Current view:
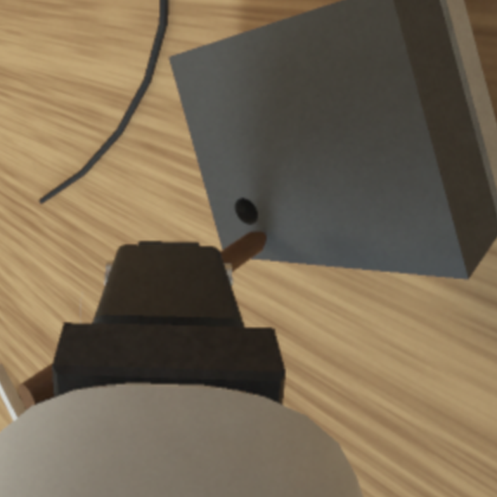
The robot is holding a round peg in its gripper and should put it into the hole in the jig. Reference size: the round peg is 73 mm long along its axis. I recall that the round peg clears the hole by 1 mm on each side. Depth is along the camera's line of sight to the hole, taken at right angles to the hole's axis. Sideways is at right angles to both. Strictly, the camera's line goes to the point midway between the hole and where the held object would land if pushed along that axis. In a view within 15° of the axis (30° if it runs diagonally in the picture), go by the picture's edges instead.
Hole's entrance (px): (246, 211)
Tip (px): (262, 236)
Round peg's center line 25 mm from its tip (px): (202, 278)
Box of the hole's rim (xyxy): [234, 197, 258, 224]

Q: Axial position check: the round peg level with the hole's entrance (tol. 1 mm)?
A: Yes
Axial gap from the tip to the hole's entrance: 0.2 mm
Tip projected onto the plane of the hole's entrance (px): (262, 236)

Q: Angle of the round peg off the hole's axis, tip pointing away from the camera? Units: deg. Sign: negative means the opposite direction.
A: 0

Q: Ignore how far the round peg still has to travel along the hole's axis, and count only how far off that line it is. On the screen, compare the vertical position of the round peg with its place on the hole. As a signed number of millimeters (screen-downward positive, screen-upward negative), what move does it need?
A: -7.8 mm

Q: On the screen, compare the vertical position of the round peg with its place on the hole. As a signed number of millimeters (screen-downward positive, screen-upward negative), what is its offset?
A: +7.8 mm
